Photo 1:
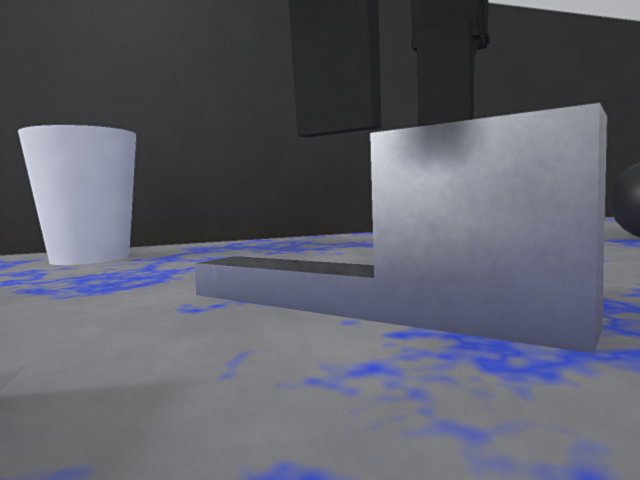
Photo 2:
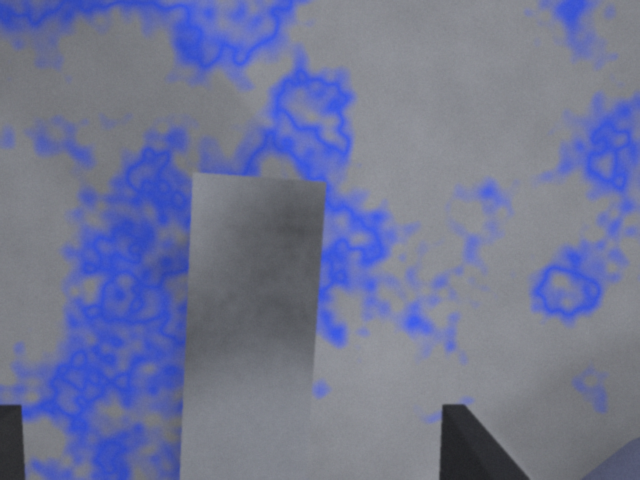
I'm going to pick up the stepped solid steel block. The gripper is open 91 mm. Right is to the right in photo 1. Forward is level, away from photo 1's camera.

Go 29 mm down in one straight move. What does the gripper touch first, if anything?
Nothing
